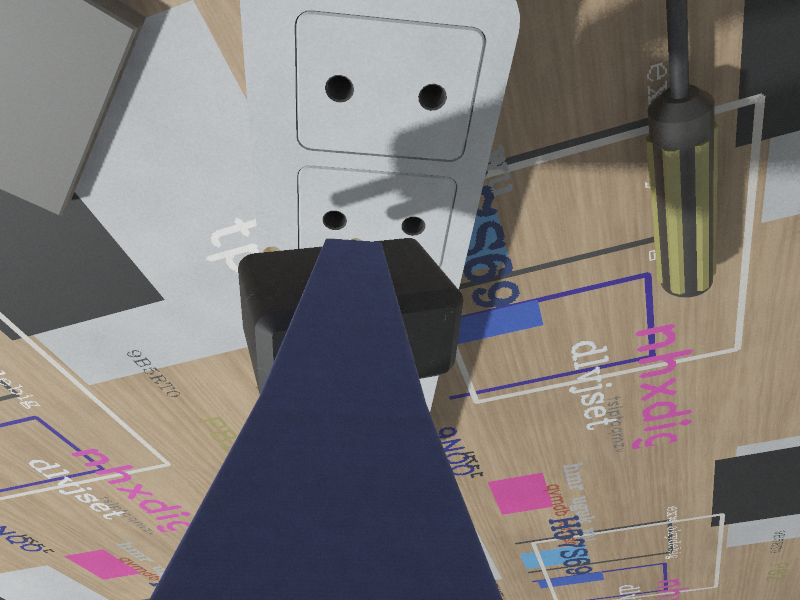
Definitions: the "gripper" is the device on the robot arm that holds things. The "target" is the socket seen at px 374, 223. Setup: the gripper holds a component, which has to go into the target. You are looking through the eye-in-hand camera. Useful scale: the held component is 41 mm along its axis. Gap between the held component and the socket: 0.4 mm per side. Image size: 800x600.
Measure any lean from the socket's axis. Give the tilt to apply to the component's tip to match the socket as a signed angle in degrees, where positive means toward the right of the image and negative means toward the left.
+17.4°
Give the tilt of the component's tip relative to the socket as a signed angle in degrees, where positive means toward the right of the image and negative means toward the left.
-17.4°
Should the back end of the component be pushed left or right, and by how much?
Left, 17.4°
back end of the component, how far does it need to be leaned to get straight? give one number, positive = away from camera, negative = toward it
+14.1°
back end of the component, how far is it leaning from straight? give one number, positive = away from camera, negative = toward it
-14.1°
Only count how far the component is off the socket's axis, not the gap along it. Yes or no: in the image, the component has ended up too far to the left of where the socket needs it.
Yes
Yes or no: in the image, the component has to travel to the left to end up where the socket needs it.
No
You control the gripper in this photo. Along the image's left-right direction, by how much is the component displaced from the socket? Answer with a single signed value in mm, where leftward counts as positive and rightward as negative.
+13.5 mm
